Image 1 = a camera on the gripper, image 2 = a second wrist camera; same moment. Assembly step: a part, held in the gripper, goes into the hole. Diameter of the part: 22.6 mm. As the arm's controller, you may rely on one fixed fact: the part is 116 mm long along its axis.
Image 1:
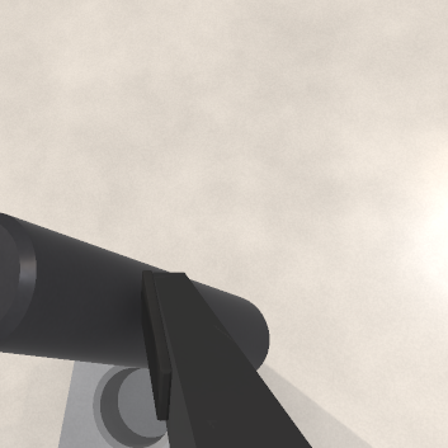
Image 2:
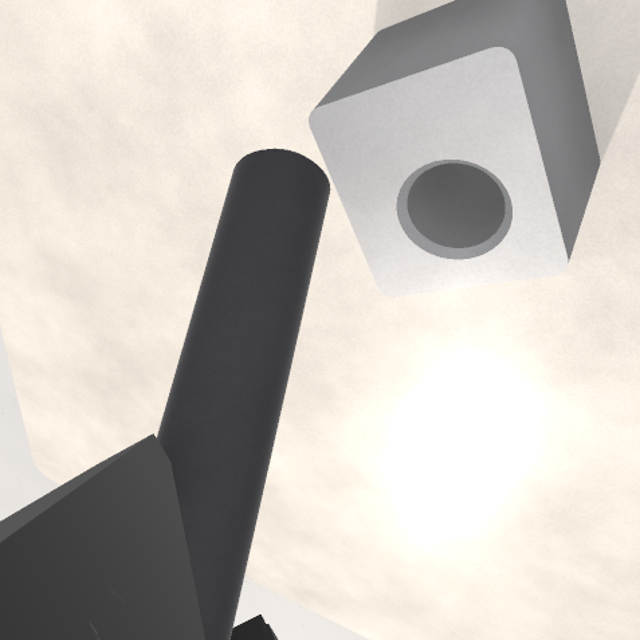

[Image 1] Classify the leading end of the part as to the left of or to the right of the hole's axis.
Right

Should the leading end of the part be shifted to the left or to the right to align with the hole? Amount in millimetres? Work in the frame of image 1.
32.1 mm left

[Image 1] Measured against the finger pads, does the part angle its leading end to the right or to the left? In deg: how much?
34° right

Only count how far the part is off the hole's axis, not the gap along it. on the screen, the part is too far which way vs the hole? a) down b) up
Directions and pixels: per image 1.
b

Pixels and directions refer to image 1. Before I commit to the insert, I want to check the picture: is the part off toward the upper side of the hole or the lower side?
It's off toward the upper side in the picture.

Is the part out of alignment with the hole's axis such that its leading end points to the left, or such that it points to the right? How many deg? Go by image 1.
21° right

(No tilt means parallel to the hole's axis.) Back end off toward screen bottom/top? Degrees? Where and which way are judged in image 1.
Toward screen top, 3°

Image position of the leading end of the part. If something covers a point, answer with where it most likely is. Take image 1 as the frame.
[233, 336]

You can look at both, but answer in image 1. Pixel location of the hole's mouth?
[135, 407]

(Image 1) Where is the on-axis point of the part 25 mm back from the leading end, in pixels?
[198, 328]

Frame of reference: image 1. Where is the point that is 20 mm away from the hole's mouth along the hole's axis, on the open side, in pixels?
[126, 410]

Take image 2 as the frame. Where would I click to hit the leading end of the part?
[282, 178]

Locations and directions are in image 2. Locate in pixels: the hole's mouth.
[452, 211]

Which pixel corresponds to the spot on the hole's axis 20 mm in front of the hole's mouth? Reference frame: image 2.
[427, 260]

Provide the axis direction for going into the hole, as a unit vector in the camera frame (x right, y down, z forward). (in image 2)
[0.47, -0.68, 0.56]

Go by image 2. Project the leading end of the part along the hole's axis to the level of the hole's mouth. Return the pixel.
[314, 137]

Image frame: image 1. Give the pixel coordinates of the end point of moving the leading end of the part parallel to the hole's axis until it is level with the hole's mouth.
[233, 339]
